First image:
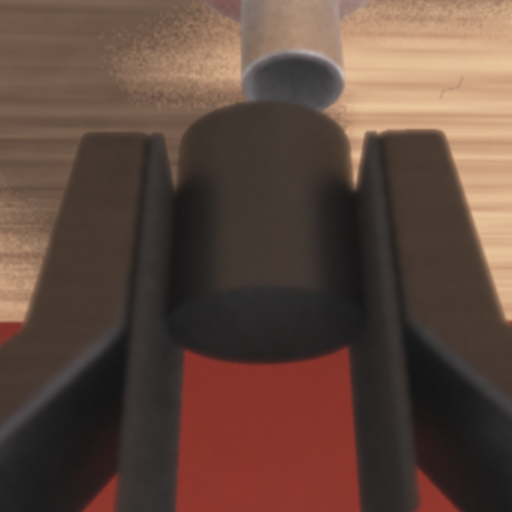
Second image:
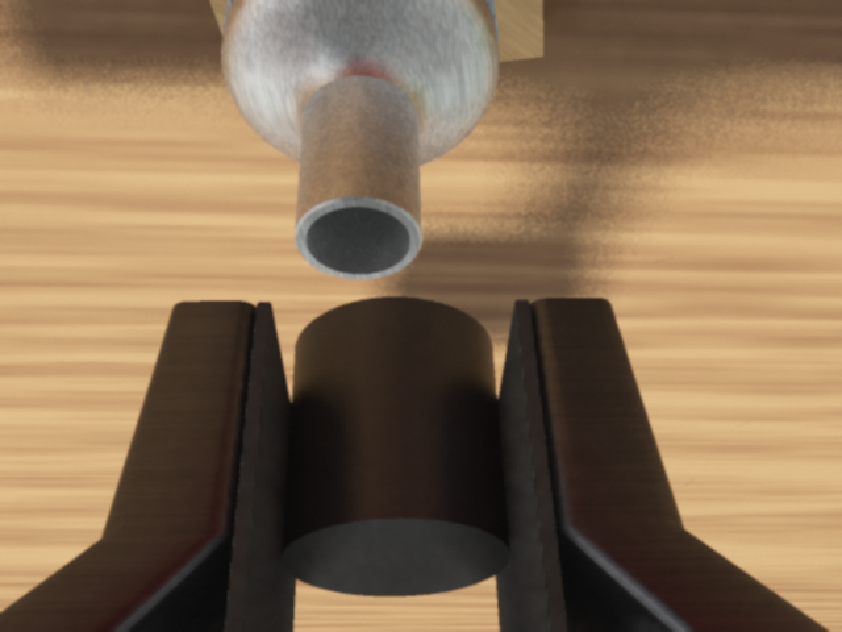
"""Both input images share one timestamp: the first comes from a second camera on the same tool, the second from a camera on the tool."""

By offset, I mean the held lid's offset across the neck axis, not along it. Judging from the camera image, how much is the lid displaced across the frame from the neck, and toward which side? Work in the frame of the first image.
2.9 mm toward the left

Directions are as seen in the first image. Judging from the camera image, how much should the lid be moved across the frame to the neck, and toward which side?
2.9 mm toward the right

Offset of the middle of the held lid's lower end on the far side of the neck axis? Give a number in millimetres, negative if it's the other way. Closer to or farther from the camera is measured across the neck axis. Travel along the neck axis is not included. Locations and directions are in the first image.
-2.2

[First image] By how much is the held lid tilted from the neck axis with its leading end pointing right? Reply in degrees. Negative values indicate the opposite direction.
0
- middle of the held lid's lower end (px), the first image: (265, 152)
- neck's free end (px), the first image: (292, 86)
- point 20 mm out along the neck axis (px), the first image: (299, 262)
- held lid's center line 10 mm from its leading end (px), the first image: (265, 247)
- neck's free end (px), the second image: (358, 242)
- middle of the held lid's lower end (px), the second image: (394, 351)
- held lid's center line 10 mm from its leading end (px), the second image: (395, 465)
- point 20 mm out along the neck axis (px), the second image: (354, 455)
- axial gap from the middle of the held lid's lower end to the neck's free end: 9.7 mm
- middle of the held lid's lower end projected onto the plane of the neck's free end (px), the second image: (393, 257)
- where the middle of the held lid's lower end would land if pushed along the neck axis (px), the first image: (264, 73)

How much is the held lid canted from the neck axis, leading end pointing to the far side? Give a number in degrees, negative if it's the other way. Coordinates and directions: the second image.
-1

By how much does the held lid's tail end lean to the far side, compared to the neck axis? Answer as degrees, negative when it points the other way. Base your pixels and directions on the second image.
1
